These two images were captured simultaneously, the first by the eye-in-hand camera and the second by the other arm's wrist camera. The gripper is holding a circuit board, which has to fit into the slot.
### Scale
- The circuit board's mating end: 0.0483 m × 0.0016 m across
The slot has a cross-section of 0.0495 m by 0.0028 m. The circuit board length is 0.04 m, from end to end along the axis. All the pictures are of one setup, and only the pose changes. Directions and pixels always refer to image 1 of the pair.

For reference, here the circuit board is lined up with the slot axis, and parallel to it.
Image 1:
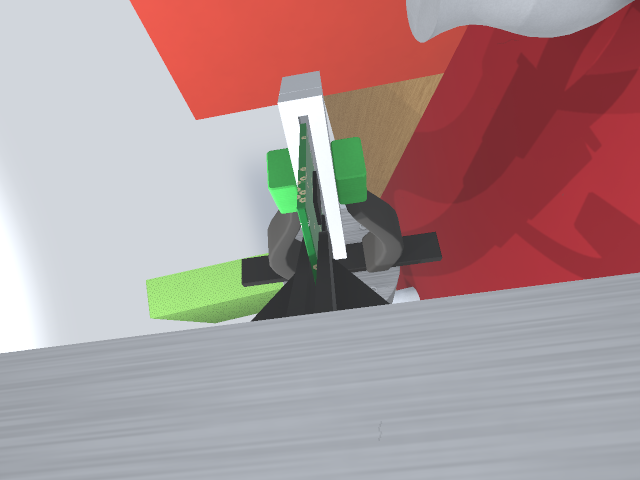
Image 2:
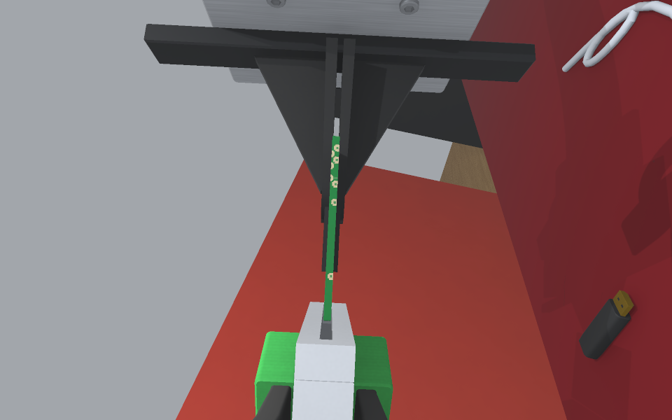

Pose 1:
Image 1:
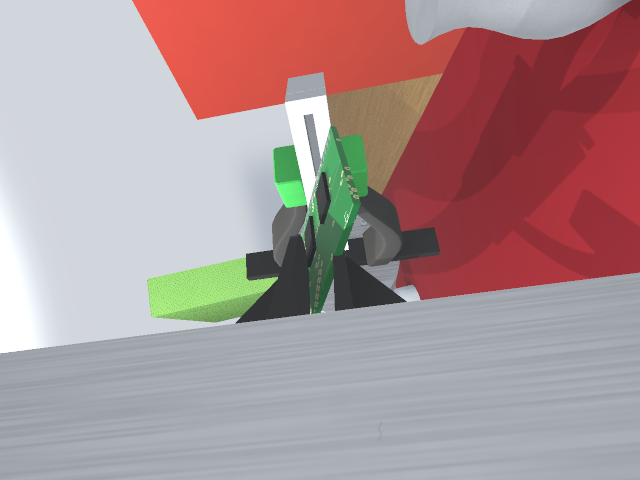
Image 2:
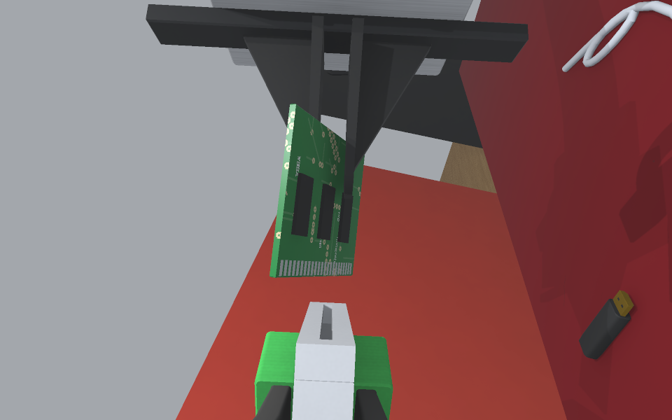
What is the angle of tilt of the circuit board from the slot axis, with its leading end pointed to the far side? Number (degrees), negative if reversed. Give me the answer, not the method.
2
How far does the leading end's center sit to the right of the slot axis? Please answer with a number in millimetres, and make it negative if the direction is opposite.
-3
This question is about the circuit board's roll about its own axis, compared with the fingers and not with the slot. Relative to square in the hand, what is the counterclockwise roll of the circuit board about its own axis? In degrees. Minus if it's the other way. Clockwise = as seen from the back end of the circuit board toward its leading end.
-23

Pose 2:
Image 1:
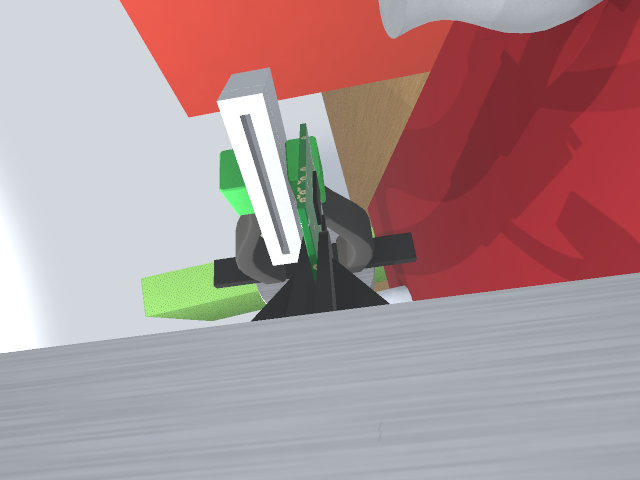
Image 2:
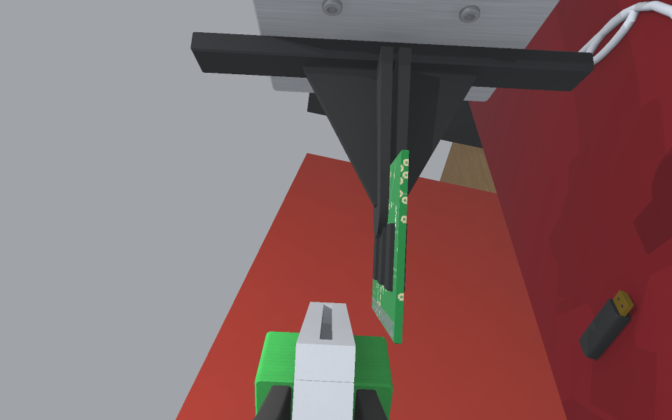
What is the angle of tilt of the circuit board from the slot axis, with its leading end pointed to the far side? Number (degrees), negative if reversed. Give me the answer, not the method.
0
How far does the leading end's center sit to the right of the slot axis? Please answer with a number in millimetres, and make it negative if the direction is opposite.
15
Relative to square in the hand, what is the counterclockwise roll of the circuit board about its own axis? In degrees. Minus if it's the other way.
0

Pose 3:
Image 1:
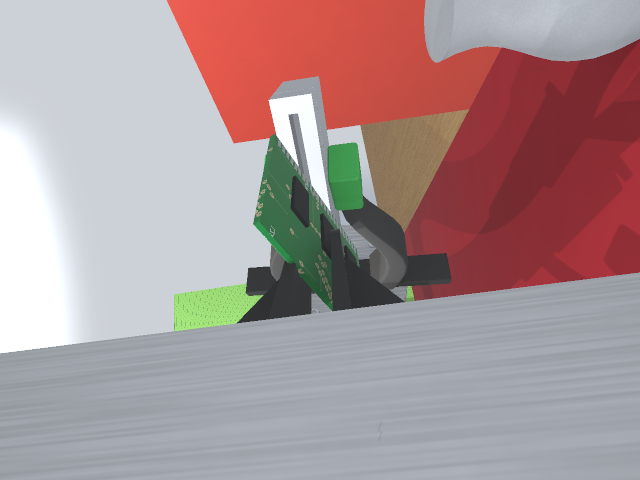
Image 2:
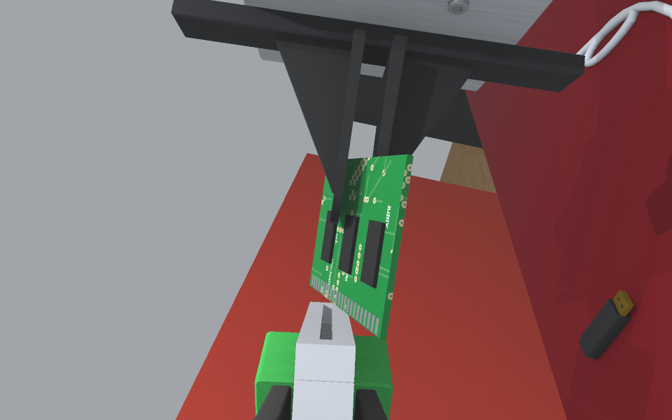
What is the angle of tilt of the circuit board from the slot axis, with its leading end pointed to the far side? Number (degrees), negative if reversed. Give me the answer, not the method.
-3
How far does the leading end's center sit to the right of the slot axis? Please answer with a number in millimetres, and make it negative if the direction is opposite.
3
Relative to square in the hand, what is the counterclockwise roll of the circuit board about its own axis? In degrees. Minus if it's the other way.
21

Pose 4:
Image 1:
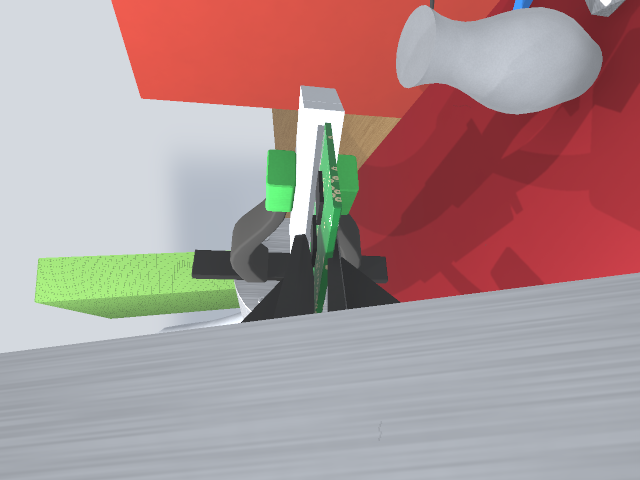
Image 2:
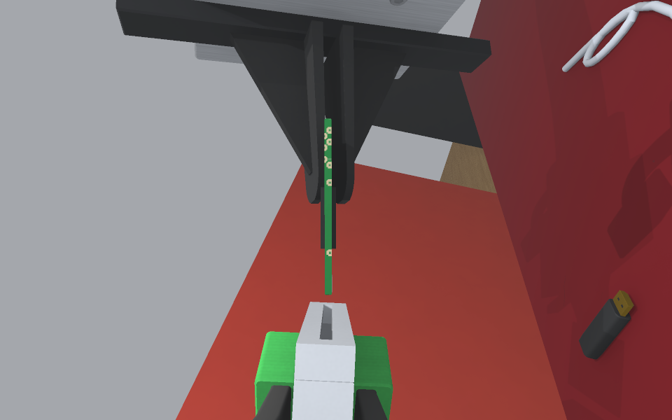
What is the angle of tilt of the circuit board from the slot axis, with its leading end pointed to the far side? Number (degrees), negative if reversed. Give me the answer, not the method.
-1
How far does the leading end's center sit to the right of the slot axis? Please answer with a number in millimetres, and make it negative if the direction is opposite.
1
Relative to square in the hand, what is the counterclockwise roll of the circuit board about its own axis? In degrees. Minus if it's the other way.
-16
